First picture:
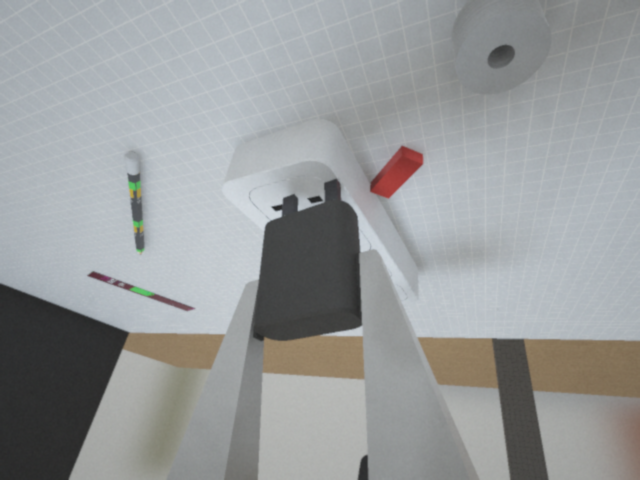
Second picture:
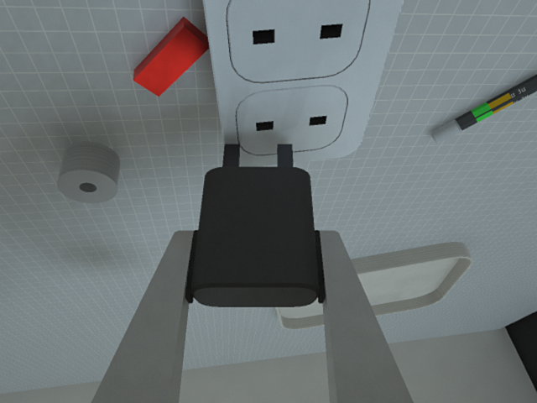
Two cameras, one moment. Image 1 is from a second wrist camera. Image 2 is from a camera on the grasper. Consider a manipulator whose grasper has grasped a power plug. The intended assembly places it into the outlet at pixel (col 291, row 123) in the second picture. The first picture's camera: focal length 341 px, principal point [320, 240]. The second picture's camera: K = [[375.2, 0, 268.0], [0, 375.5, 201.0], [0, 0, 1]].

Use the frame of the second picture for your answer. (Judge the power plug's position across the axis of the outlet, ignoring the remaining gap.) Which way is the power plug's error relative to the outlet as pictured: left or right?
Left
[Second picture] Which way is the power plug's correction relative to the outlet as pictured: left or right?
Right
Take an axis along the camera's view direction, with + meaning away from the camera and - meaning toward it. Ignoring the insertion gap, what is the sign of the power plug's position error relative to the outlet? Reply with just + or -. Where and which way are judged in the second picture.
+
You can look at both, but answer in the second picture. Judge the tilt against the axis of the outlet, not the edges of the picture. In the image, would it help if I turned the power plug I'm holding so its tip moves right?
No
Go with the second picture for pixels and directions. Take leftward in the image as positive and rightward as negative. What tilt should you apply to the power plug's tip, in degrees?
8°
